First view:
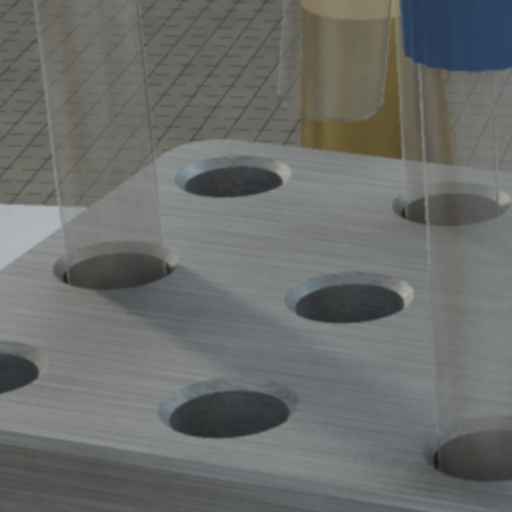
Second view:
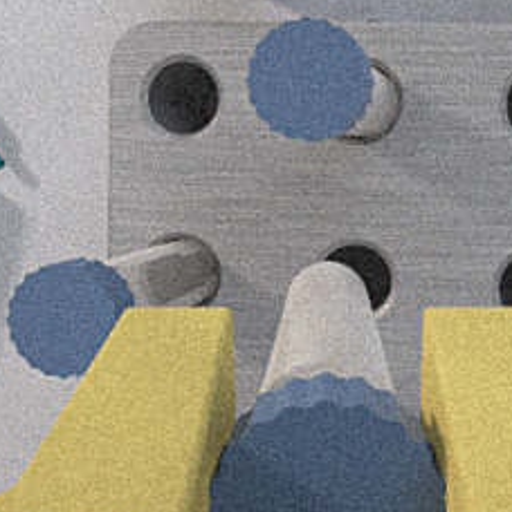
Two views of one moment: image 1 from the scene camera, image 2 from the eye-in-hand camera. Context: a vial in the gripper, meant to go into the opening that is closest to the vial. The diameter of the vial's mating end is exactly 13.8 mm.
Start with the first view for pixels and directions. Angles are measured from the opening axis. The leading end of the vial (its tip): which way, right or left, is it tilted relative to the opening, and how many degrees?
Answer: Left, 8°

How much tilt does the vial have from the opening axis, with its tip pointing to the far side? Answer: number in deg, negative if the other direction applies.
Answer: 4
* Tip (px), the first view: (329, 103)
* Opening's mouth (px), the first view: (349, 296)
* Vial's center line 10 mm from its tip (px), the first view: (335, 31)
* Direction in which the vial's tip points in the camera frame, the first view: [-0.13, 0.84, 0.52]
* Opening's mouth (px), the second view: (354, 282)
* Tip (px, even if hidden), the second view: (327, 300)
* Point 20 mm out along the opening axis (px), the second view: (339, 295)
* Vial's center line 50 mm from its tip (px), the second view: (327, 358)
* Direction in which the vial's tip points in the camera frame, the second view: [0.00, -0.09, 1.00]
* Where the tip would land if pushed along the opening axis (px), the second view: (348, 281)
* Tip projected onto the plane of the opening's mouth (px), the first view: (342, 295)

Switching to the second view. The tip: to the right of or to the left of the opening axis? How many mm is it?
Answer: Left, 1.1 mm

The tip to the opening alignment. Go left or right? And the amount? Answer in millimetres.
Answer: Right, 1.1 mm
